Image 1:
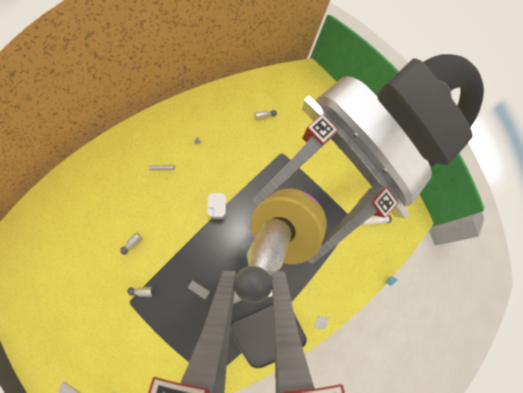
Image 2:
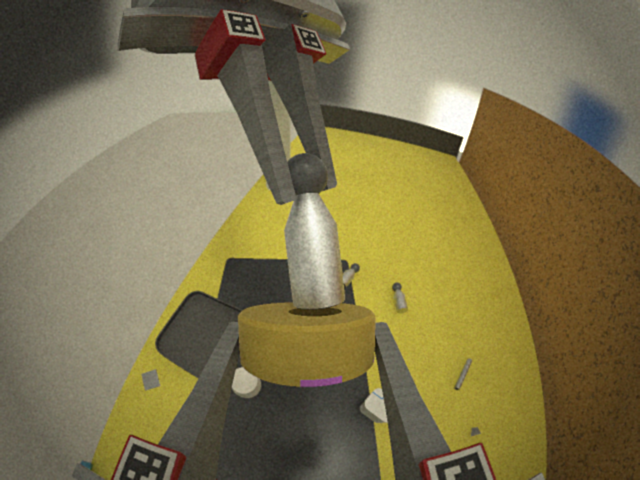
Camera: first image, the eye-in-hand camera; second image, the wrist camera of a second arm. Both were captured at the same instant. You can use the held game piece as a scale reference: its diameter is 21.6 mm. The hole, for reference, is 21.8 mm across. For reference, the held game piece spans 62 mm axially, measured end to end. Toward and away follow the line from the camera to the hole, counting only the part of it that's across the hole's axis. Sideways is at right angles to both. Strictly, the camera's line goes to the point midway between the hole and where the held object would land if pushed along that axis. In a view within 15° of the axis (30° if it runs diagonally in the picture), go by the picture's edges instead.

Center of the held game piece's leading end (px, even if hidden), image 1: x=276, y=232
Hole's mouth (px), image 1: x=281, y=230
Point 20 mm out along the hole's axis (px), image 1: x=270, y=245
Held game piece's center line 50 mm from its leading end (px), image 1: x=254, y=280
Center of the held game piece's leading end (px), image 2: x=319, y=302
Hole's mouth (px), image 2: x=315, y=311
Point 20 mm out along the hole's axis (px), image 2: x=314, y=262
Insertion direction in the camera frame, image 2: [0.01, 0.99, -0.11]
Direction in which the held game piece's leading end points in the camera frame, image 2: [0.12, 0.99, -0.01]
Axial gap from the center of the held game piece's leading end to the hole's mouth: 3.4 mm
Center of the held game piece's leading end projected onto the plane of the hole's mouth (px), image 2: x=319, y=310
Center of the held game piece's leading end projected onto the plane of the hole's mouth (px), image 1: x=277, y=230
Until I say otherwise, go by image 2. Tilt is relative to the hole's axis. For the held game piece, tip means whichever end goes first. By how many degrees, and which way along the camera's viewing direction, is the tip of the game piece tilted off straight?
5.8° away from the camera
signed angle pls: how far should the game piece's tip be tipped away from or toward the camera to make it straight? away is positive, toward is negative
-5.8°
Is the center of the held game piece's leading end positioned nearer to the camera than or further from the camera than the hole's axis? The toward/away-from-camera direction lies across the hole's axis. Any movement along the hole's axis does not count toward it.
Further
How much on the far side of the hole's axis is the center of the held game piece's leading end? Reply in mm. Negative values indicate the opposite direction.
1.8
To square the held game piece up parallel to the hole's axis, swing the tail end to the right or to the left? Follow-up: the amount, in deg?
Right, 6.3°
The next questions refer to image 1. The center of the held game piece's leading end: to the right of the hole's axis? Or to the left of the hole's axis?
Left
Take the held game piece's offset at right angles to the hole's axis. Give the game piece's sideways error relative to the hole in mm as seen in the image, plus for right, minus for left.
-2.1 mm
